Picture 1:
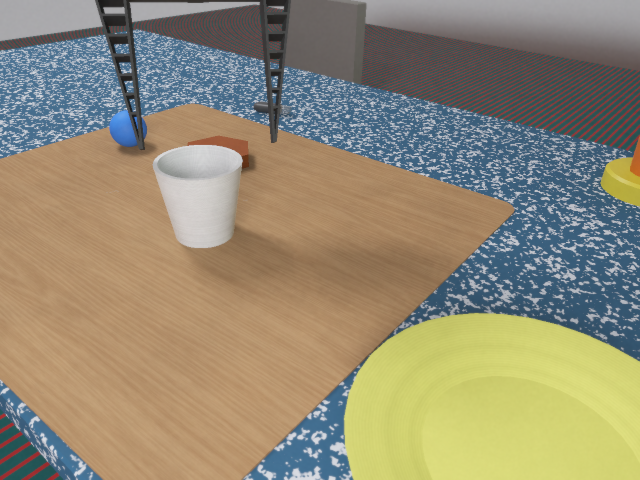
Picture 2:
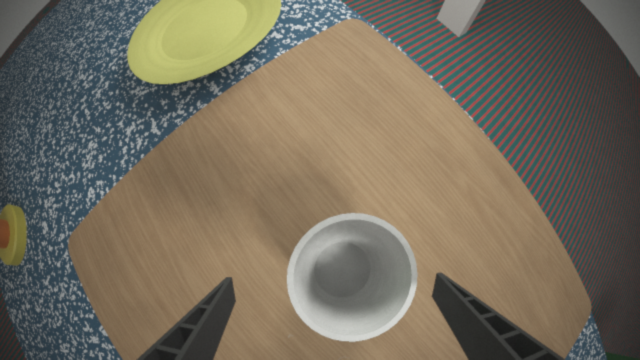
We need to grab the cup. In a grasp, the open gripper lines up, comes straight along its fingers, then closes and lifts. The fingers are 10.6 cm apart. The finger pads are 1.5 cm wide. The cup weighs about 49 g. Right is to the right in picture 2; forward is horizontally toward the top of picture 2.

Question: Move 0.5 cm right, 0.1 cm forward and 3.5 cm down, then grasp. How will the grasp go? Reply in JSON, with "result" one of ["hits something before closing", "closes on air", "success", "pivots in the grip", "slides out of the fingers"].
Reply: {"result": "success"}

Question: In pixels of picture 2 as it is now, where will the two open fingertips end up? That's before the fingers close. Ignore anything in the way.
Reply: (257, 281) and (419, 277)

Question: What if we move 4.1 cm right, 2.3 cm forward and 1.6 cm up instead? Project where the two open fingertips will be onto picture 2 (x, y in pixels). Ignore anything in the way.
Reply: (312, 249) and (508, 236)

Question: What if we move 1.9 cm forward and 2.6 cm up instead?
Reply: (216, 254) and (457, 249)

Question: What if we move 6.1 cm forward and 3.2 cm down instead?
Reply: (251, 189) and (410, 188)
